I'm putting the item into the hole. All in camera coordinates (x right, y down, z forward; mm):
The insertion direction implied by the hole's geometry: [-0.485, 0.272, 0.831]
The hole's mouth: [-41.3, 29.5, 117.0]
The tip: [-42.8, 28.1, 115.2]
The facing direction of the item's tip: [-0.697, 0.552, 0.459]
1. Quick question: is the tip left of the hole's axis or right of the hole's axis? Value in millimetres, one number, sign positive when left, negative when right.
2.3
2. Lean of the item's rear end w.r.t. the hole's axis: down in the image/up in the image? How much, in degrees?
up, 22 degrees
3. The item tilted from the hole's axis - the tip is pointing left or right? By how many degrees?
left, 18 degrees
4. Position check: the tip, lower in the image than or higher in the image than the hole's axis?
higher
